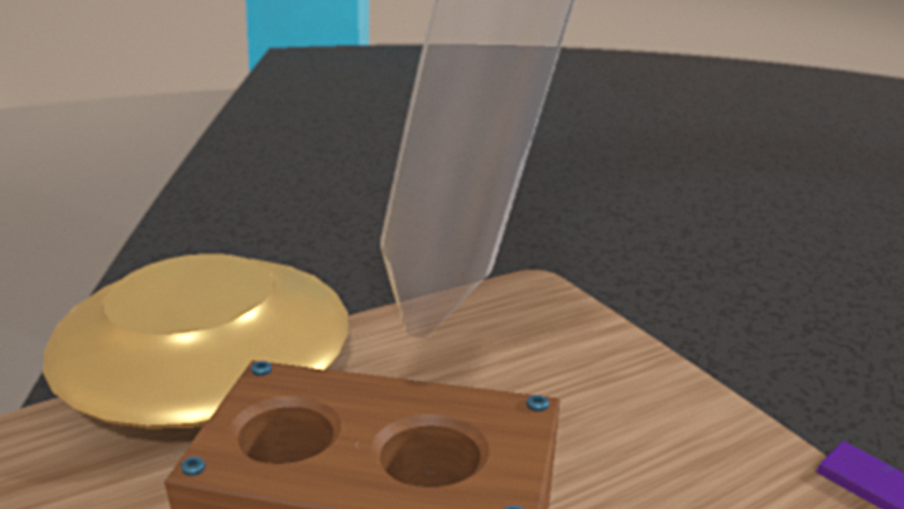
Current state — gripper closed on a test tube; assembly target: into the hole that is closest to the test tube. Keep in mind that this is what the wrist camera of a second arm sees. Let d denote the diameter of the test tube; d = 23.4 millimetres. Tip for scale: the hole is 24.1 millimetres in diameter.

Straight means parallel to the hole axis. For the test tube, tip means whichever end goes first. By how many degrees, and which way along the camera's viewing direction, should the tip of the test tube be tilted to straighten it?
10° toward the camera
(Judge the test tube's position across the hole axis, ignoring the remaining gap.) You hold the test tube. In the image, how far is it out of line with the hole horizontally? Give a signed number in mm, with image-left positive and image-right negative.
+3 mm
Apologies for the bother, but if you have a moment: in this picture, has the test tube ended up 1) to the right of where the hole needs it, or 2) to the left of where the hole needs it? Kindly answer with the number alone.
2
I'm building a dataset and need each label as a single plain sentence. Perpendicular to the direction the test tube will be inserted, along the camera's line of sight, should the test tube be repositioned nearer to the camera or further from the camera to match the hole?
It should be repositioned nearer to the camera.
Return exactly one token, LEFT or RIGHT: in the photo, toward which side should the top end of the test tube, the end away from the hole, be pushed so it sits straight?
LEFT
